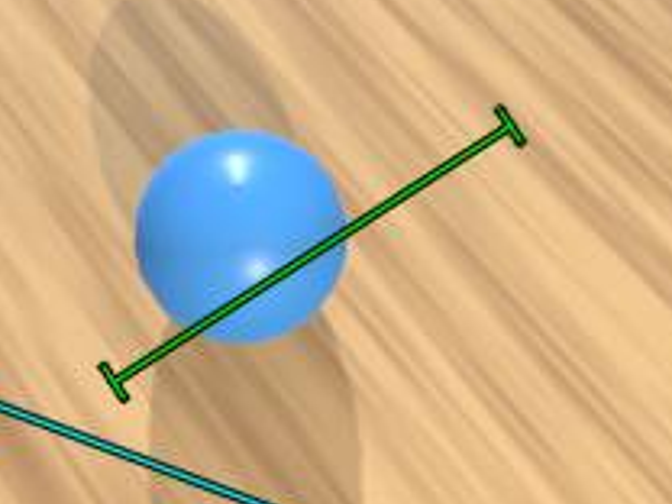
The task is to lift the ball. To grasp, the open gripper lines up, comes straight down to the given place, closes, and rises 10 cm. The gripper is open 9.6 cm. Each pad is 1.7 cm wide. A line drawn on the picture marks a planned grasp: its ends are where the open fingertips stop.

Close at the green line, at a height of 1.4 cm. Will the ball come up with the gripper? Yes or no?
Yes
